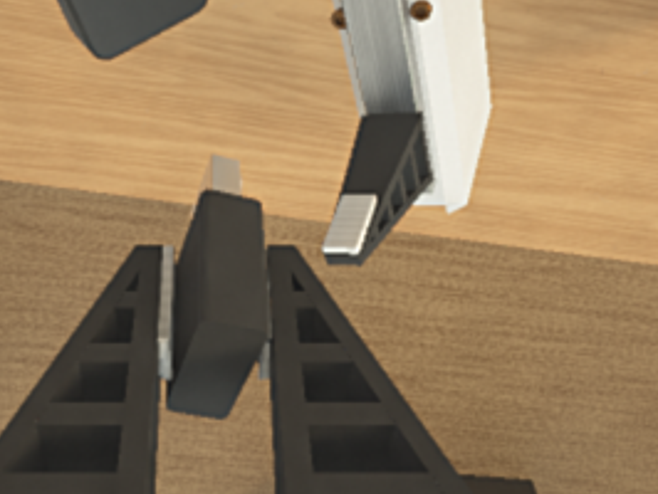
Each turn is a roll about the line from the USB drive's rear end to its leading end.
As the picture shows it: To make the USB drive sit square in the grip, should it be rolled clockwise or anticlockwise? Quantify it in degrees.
anticlockwise, 15.8 deg
